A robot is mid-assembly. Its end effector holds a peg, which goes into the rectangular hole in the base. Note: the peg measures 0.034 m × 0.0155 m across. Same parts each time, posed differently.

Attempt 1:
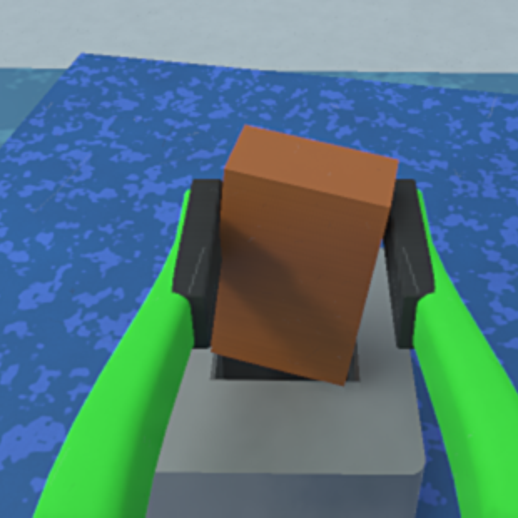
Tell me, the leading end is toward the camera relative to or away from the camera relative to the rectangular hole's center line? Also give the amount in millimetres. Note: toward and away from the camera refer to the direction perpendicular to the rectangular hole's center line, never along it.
0.3 mm toward

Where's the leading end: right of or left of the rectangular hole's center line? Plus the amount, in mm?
0.5 mm left

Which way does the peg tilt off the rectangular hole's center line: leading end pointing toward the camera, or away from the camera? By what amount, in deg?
3° away

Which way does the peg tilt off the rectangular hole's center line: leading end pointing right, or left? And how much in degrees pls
6° left

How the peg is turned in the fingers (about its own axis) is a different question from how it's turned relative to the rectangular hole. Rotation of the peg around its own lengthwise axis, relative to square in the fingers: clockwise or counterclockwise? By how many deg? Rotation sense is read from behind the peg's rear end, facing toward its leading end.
12° clockwise

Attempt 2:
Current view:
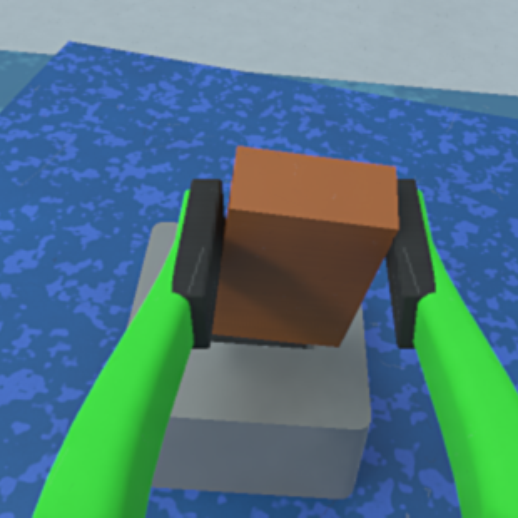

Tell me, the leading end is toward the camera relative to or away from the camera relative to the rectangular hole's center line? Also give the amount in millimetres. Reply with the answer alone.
10.1 mm toward

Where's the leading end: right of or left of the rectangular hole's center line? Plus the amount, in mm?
6.2 mm right

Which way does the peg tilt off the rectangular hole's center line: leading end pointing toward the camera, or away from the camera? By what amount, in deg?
18° away

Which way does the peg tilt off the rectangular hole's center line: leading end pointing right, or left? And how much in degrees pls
4° left

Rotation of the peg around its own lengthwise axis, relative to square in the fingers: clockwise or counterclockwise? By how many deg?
2° clockwise

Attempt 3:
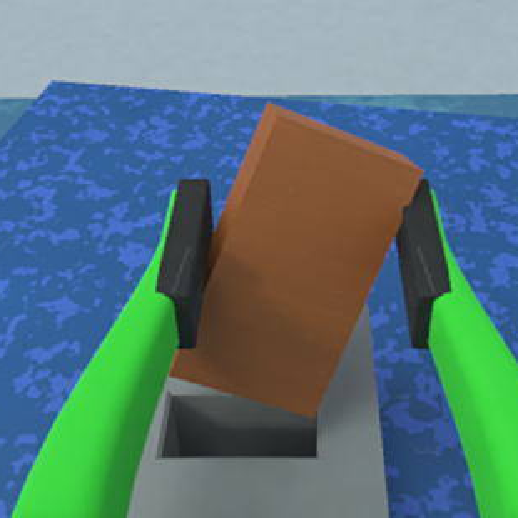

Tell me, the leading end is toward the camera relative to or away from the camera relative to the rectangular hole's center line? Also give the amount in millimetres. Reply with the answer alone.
2.7 mm away

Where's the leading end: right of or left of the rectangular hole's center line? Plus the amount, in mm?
0.2 mm right

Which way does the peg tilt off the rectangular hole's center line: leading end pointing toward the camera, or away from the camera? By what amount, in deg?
23° toward

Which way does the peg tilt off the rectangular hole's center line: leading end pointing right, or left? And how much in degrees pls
26° left

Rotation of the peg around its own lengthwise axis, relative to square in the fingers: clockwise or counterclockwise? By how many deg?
11° counterclockwise

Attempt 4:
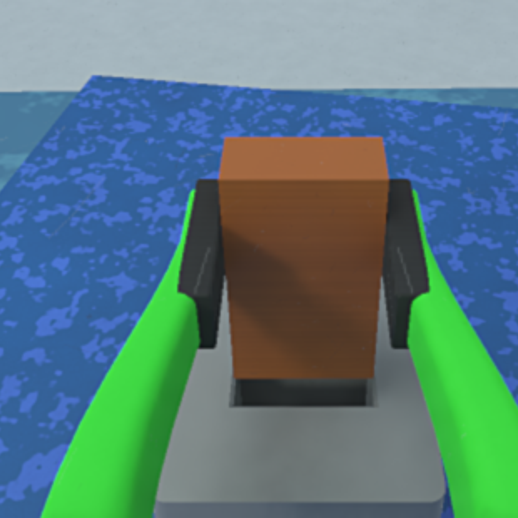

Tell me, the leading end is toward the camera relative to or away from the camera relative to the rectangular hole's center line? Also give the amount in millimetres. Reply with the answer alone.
0.0 mm

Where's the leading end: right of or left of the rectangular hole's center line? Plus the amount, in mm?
0.0 mm

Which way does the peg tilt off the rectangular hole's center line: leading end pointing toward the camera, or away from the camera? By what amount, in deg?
0°

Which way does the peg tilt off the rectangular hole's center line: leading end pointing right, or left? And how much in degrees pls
0°

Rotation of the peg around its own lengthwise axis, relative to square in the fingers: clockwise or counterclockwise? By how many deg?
0°

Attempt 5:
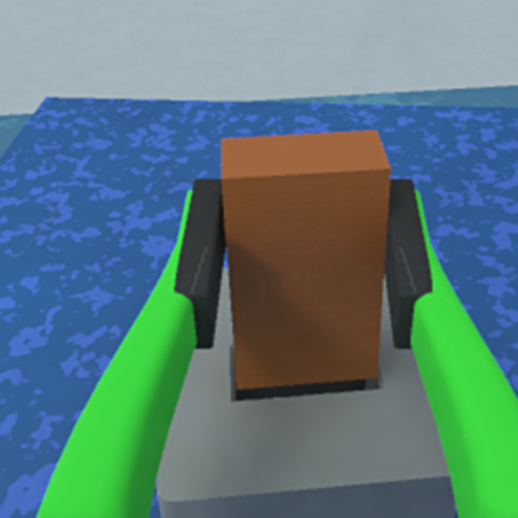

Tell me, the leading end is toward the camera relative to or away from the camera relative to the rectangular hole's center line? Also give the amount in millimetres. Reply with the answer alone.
0.0 mm

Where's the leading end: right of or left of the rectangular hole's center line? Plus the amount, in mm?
0.0 mm

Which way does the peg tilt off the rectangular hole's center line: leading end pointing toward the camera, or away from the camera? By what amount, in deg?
0°

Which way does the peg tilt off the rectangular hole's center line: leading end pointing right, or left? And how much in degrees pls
0°

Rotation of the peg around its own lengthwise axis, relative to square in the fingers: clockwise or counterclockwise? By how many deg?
6° counterclockwise

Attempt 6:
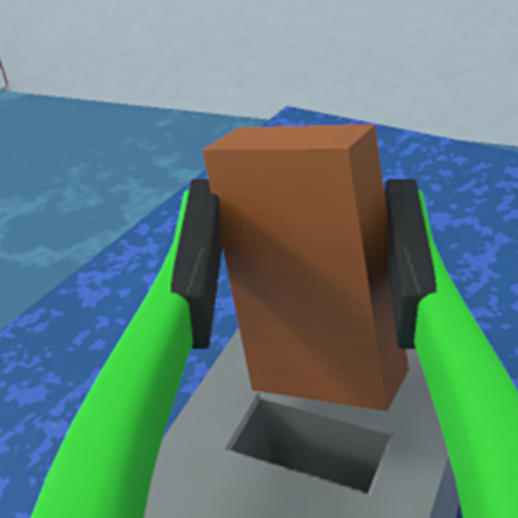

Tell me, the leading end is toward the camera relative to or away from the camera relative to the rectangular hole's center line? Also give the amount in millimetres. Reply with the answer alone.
3.7 mm away

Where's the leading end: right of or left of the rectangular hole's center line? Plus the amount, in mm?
6.6 mm right

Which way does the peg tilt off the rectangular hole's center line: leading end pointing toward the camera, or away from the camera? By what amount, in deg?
13° toward

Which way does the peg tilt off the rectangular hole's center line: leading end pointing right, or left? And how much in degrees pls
2° right

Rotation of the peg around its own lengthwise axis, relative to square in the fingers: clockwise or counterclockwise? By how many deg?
25° clockwise
